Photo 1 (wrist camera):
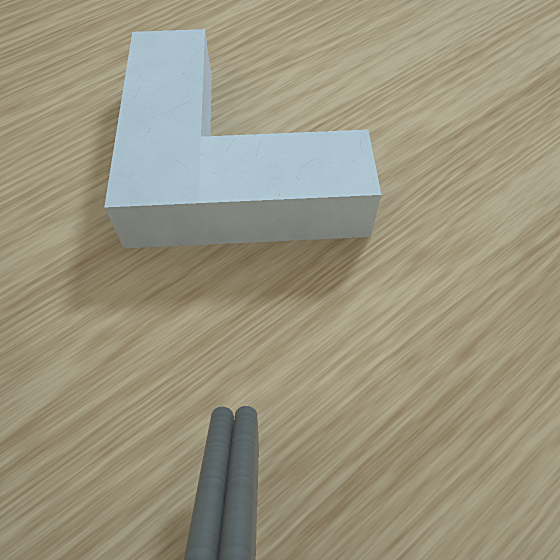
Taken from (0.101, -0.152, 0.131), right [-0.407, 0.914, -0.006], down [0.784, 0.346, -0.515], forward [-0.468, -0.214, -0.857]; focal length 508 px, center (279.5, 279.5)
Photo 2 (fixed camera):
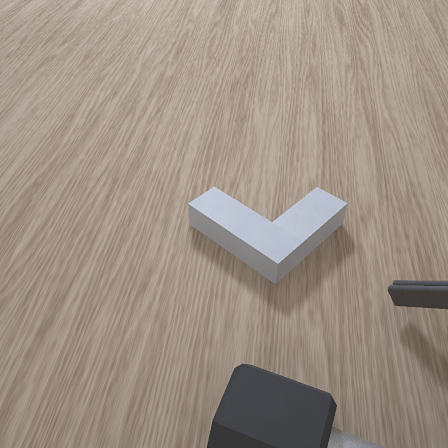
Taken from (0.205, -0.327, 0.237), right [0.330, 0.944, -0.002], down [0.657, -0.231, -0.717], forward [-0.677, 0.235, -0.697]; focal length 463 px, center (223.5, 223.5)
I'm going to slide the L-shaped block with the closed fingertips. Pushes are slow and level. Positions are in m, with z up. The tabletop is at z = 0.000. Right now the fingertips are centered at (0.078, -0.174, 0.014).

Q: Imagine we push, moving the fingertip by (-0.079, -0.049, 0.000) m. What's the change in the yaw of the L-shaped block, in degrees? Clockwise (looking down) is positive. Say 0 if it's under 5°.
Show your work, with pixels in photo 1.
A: The push goes from (235, 432) to (208, 142).
In photo 1, it goes mostly up.
The center of mass is at (211, 151). Projected to the push's height, it's at (210, 143).
The push's line passes through the center of mass.
Pushing up, through the center of mass, slides it with almost no turn.
Answer: 0

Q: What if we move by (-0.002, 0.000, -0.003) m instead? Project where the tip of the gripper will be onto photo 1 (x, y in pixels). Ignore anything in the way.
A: (240, 426)

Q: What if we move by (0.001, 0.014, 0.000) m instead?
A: (290, 464)

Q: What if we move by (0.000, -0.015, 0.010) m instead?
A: (168, 391)

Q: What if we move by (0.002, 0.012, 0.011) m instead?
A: (279, 452)
